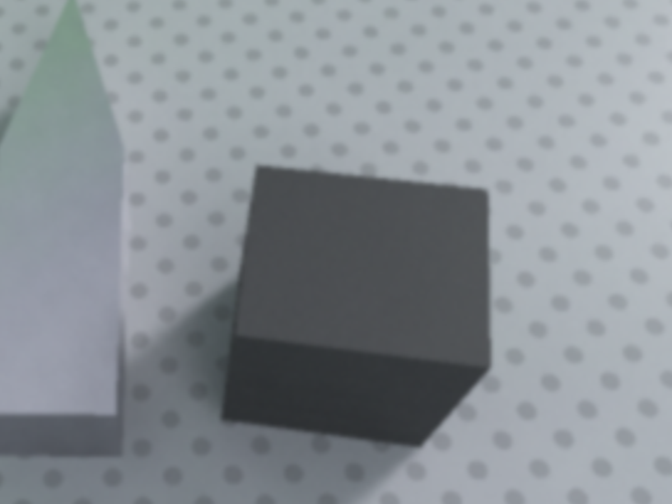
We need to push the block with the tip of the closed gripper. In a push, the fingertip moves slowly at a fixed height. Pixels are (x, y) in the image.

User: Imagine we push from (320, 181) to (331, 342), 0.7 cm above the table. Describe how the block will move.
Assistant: It slides along with almost no turn.
